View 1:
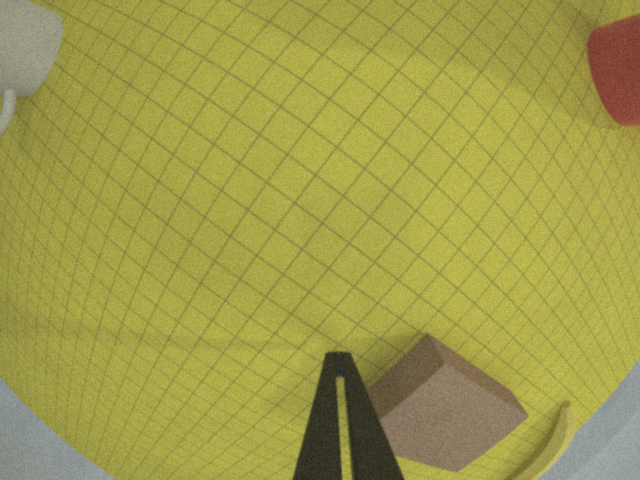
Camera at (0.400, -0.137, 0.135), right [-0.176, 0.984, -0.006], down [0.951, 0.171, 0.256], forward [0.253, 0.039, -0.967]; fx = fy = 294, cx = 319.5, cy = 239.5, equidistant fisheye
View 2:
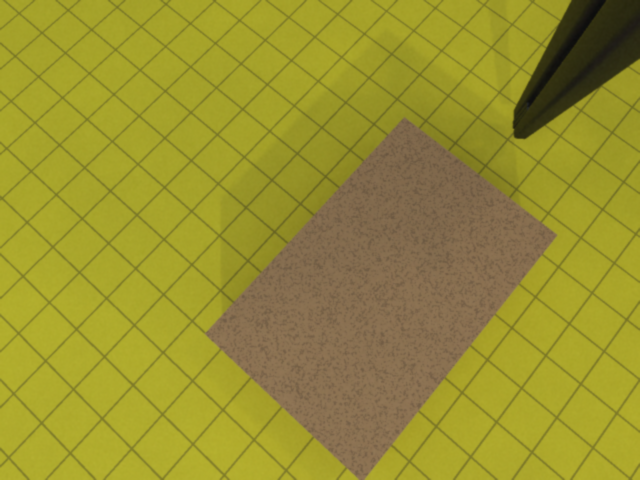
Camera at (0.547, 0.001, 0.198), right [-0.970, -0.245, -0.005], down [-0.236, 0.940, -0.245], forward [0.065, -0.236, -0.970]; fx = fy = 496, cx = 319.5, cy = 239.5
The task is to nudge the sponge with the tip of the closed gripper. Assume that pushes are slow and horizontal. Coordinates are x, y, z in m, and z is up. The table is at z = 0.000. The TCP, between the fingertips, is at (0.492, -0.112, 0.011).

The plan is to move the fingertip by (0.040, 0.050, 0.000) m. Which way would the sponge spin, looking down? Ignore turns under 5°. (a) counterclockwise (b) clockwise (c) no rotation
a

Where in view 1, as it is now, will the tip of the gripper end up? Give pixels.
(402, 410)
